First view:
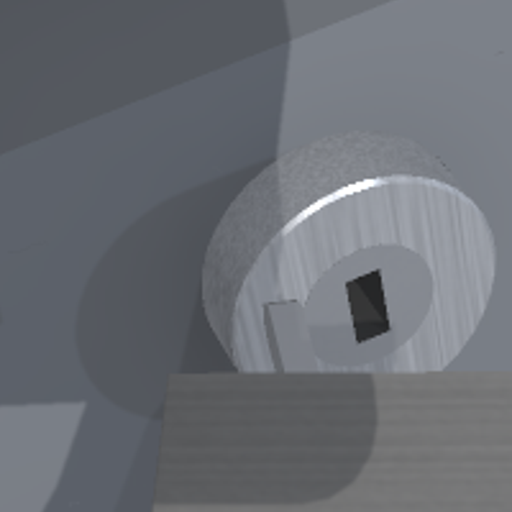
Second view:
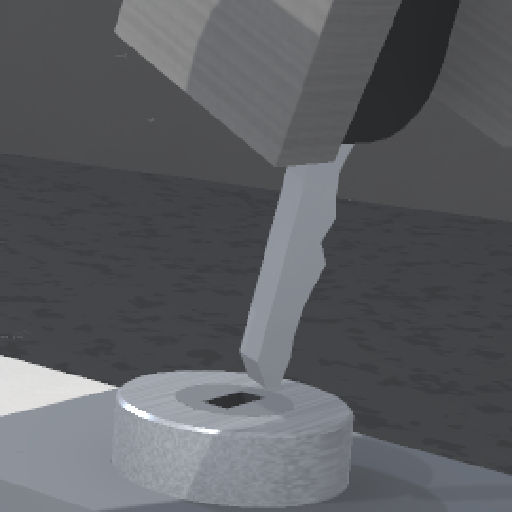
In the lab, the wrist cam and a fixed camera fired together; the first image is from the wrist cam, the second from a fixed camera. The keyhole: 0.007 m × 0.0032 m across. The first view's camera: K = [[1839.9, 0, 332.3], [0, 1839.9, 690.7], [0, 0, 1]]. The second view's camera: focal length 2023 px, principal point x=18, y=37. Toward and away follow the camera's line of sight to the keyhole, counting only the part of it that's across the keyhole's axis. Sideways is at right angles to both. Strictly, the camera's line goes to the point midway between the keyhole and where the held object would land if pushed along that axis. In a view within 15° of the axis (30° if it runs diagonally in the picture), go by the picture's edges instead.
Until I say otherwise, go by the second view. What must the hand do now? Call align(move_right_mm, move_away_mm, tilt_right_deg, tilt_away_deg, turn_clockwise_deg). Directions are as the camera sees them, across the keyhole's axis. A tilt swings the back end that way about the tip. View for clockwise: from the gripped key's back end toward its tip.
align(-2.8, 11.6, -10, 8, -9)
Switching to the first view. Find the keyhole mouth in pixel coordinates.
x=368, y=306
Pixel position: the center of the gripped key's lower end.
x=279, y=311
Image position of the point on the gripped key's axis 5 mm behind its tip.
x=289, y=351
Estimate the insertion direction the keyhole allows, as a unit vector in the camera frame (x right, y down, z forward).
[-0.39, -0.70, 0.60]
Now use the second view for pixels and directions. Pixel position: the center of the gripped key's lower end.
x=263, y=381
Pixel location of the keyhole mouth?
x=234, y=400
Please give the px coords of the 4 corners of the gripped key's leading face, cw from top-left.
x=248, y=376, x=261, y=374, x=279, y=386, x=265, y=388
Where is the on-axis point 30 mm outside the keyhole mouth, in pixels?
x=254, y=116
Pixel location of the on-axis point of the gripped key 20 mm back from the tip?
x=313, y=193
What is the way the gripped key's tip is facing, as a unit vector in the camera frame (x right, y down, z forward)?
[-0.21, 0.95, 0.24]
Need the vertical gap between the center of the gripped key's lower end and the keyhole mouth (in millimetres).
5.2 mm
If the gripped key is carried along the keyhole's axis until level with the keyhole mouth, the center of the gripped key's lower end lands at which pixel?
x=260, y=433
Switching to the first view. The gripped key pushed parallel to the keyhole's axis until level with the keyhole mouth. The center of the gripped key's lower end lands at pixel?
x=255, y=274
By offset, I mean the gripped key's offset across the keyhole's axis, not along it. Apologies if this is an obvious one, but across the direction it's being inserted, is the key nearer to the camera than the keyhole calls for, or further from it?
nearer
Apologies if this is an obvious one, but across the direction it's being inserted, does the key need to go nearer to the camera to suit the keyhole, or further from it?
further
